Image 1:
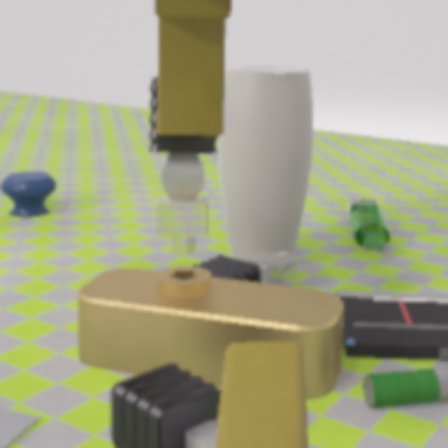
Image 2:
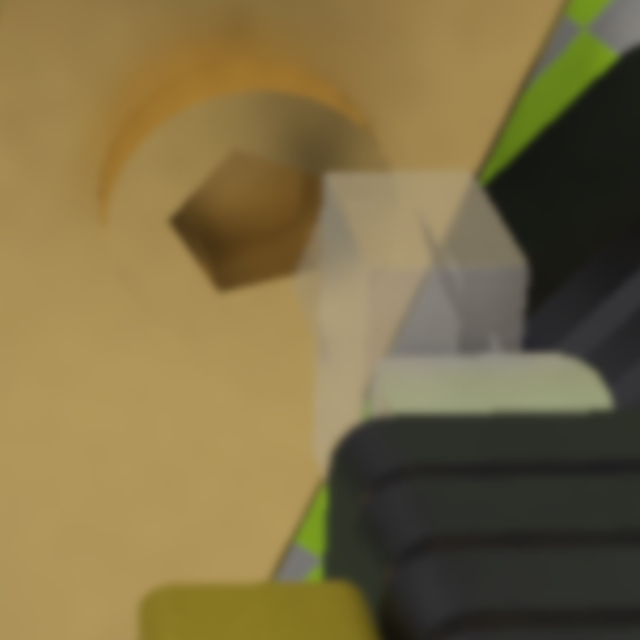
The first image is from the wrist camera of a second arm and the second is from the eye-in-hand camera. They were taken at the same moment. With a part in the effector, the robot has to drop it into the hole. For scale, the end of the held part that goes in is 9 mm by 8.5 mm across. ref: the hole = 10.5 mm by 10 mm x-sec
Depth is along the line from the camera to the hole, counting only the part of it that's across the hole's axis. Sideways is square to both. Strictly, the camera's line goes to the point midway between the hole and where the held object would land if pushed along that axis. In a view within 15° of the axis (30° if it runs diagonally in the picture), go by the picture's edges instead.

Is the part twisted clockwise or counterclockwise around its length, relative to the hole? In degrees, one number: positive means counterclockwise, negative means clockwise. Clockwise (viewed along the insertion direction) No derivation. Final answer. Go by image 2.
+21
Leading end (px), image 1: (182, 252)
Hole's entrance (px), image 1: (184, 275)
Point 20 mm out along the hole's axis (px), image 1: (184, 219)
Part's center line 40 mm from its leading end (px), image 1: (183, 141)
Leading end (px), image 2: (364, 257)
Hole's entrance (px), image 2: (252, 223)
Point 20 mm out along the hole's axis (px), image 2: (311, 380)
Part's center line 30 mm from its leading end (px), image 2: (492, 534)
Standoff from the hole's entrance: 6.5 mm
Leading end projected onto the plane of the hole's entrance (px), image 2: (343, 211)
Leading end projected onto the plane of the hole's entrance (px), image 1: (182, 269)
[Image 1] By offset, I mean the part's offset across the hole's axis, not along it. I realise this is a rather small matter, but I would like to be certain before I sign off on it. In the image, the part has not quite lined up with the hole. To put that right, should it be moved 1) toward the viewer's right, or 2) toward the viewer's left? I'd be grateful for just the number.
1
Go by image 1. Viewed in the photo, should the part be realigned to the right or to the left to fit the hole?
Right
